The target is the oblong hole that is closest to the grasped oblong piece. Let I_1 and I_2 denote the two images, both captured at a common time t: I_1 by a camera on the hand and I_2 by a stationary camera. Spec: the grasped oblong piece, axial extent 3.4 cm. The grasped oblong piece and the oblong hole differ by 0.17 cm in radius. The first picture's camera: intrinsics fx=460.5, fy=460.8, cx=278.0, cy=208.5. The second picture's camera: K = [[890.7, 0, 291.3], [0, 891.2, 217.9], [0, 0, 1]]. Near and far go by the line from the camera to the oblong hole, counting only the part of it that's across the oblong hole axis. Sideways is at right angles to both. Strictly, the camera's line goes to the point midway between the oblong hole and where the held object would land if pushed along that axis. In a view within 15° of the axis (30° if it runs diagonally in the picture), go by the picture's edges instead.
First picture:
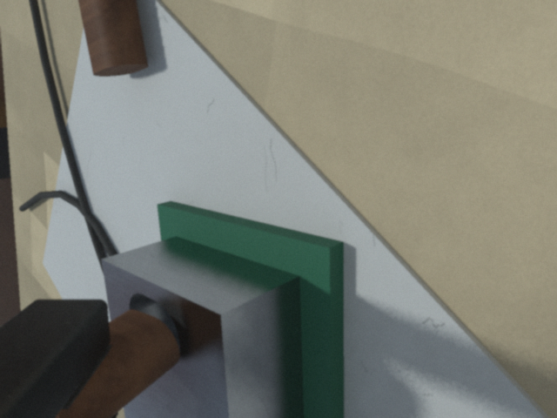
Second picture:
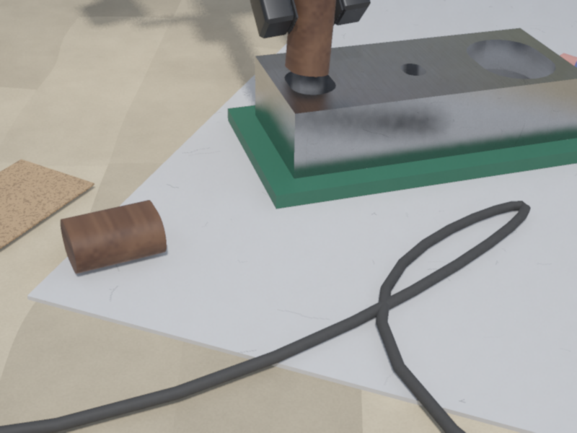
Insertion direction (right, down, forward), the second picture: [-0.01, 0.84, 0.54]
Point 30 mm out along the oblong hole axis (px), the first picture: (51, 374)
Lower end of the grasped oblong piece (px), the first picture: (150, 337)
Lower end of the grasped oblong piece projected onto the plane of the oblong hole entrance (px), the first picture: (161, 332)

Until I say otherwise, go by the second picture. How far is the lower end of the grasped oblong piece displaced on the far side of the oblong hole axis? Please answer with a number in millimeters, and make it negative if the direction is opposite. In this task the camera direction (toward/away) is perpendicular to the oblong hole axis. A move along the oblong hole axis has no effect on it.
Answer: 4.3

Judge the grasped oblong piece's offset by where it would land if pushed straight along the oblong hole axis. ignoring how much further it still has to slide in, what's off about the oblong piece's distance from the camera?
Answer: it's too far
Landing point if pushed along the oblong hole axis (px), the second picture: (306, 77)
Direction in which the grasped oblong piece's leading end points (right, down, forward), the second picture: [-0.08, 0.91, 0.40]

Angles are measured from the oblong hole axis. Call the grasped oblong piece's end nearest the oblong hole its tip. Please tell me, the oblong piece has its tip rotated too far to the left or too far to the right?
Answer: Too far to the left.

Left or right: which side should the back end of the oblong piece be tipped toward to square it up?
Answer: Left
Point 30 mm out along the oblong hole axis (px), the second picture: (311, 14)
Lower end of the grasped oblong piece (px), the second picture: (306, 69)
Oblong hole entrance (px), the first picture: (152, 327)
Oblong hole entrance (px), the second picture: (310, 81)
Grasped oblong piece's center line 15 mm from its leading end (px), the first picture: (107, 368)

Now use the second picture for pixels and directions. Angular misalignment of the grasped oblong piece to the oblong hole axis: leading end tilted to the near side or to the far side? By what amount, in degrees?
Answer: Near side, 9 deg

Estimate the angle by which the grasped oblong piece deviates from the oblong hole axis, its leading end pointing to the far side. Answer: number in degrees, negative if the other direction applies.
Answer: -9
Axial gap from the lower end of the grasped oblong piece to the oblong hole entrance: 3.7 mm

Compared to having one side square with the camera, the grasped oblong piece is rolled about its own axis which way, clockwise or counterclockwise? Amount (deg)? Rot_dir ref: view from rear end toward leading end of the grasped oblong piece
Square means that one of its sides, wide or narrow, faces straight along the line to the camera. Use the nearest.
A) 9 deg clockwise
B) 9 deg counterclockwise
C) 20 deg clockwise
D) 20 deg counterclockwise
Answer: D

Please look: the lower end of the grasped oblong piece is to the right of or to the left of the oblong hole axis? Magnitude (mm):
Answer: Left, 1.5 mm

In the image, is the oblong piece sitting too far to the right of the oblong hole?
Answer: No

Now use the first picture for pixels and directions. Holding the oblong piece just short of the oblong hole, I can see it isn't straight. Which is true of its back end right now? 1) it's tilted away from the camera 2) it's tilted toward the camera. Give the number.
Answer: 2
